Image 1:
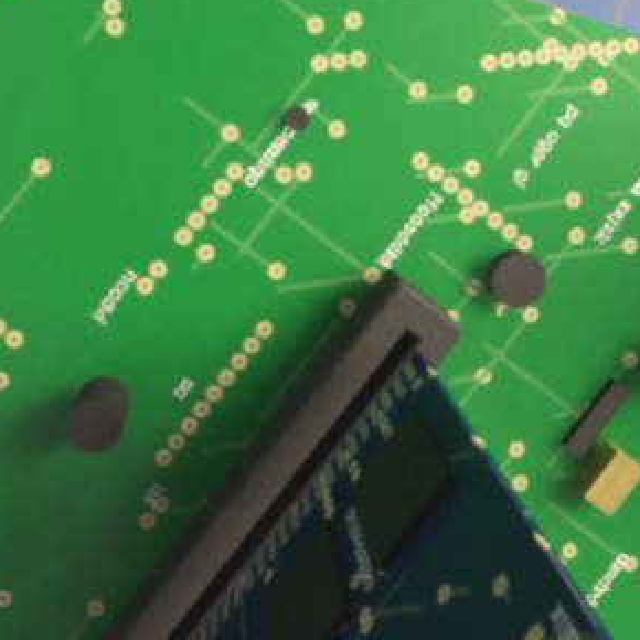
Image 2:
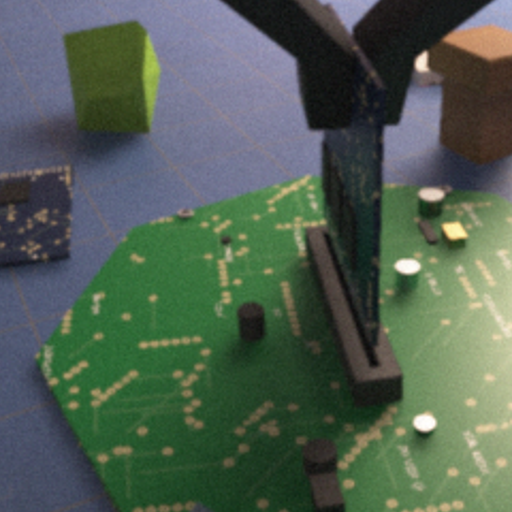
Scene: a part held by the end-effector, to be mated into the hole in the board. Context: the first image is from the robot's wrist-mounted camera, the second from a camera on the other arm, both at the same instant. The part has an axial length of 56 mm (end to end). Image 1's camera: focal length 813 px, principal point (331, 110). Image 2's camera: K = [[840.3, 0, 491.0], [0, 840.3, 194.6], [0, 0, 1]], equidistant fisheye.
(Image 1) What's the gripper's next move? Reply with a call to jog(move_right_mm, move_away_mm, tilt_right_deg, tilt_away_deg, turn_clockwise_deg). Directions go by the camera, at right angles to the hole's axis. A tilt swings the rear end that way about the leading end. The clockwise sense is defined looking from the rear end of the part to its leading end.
jog(0.1, -0.1, 0, 0, 0)
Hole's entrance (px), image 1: (267, 522)
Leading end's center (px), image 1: (269, 549)
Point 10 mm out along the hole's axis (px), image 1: (272, 577)
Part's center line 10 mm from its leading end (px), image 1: (275, 611)
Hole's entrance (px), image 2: (347, 292)
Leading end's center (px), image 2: (347, 274)
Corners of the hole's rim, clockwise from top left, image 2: (322, 233), (330, 232), (379, 364), (369, 366)
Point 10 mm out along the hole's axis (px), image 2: (347, 255)
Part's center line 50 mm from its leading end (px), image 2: (349, 65)
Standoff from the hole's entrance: 5.1 mm
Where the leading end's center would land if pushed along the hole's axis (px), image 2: (347, 292)
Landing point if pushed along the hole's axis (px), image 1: (267, 522)
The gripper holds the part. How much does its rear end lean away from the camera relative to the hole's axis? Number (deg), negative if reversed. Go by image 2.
0
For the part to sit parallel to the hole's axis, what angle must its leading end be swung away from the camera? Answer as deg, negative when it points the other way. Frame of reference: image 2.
0
